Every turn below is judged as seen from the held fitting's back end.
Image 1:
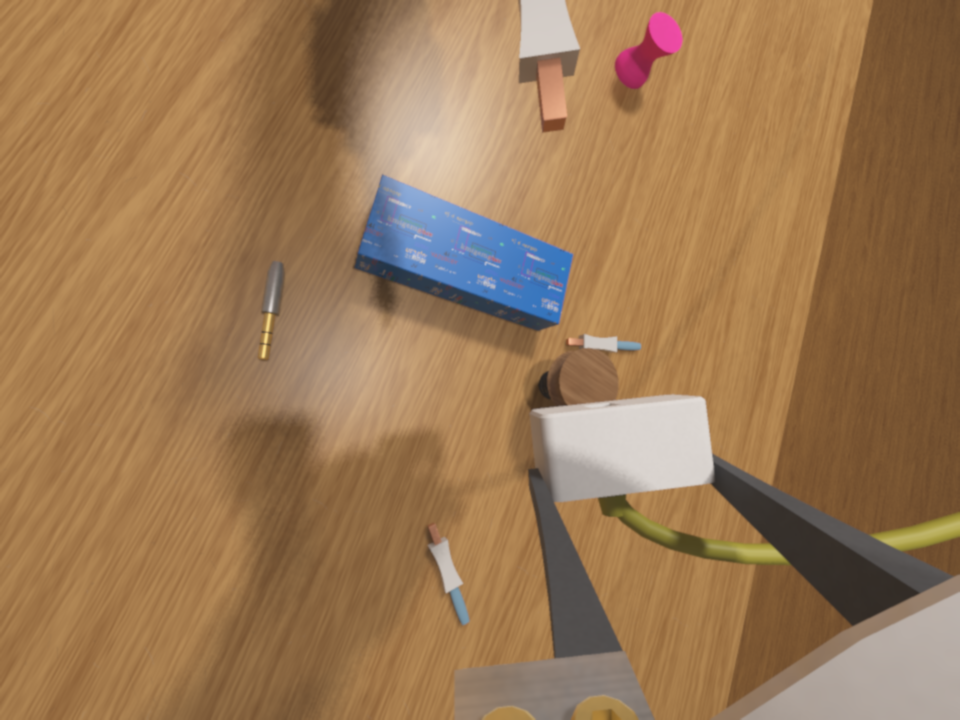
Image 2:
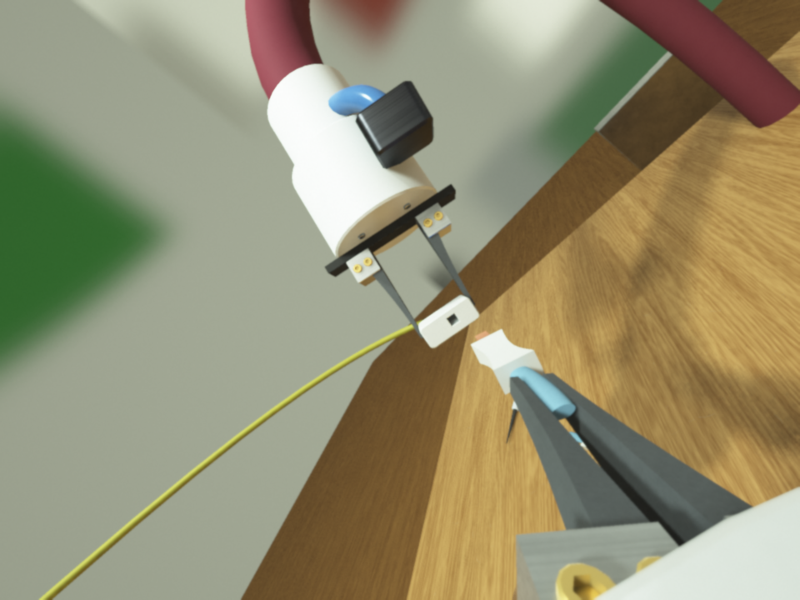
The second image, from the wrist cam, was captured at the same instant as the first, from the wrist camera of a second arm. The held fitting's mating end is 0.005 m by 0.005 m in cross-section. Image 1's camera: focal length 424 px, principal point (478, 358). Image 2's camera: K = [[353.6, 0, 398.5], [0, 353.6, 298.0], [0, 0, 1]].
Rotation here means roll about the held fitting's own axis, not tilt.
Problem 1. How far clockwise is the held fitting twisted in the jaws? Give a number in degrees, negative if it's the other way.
-22
